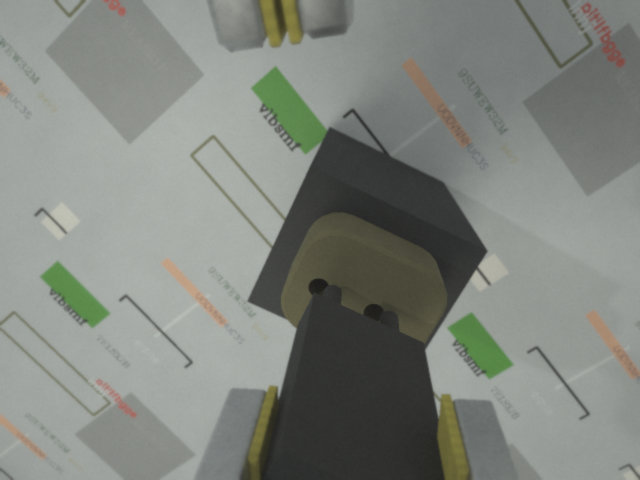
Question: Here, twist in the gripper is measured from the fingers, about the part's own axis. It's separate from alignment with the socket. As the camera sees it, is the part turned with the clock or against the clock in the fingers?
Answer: with
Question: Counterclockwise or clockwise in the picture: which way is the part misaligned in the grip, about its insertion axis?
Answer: clockwise
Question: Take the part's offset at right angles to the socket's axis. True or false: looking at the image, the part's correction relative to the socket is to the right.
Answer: False
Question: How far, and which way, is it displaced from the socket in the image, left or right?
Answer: 4 mm right
